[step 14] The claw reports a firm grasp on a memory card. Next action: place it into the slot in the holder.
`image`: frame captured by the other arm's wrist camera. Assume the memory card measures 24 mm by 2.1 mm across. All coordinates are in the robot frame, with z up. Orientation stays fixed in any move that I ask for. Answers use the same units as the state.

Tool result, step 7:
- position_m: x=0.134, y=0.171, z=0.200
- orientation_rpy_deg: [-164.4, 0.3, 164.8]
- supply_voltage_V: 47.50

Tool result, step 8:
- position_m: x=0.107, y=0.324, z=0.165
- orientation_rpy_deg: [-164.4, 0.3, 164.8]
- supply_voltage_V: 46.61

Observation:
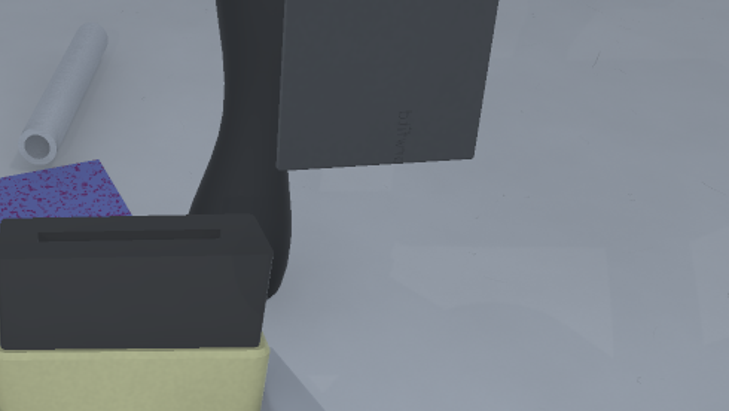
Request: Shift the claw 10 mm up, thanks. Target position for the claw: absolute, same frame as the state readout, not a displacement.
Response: x=0.107, y=0.324, z=0.175
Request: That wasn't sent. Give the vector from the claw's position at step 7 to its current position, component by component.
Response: x=-0.027, y=0.153, z=-0.035
